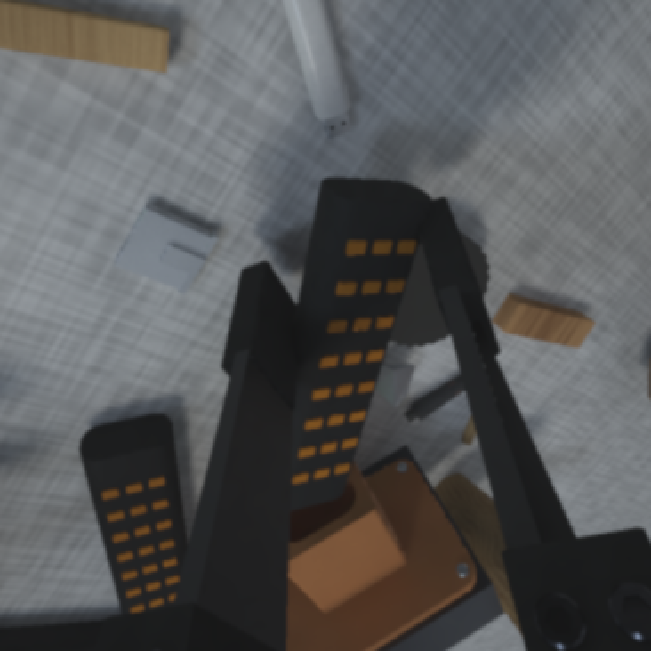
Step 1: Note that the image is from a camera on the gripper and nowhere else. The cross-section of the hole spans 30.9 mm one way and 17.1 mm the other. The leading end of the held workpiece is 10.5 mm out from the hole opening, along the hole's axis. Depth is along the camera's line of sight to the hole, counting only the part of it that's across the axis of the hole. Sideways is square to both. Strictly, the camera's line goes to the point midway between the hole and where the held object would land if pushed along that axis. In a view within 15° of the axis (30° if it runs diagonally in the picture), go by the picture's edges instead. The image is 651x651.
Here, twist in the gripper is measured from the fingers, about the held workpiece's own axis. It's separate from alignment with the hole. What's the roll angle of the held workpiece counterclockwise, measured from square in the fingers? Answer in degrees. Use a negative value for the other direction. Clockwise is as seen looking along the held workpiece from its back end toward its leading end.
29
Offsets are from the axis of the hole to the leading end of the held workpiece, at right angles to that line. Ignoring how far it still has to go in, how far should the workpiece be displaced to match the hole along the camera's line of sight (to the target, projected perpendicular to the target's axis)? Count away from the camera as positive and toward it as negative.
-2.3 mm
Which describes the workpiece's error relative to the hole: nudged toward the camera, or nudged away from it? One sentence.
It's nudged away from the camera.
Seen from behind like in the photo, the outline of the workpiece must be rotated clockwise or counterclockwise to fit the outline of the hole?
clockwise
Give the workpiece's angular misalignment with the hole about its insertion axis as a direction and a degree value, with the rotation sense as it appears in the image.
anticlockwise 3 deg
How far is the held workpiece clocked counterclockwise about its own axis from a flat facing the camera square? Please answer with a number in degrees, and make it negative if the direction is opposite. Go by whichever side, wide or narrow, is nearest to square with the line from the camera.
33
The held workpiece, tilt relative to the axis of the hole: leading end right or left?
left
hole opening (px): [316, 506]
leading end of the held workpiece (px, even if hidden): [303, 486]
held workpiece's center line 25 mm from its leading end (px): [316, 436]
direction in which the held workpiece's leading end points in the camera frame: [-0.19, 0.88, 0.44]
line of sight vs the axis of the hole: 34 degrees
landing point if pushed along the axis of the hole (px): [314, 500]
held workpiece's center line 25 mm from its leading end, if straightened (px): [276, 449]
